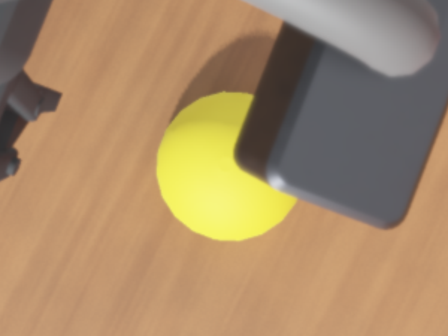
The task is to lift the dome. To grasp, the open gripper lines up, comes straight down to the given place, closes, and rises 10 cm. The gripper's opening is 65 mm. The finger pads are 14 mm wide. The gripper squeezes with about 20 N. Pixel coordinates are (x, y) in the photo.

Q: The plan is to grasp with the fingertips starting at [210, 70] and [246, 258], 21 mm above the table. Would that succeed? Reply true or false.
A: false
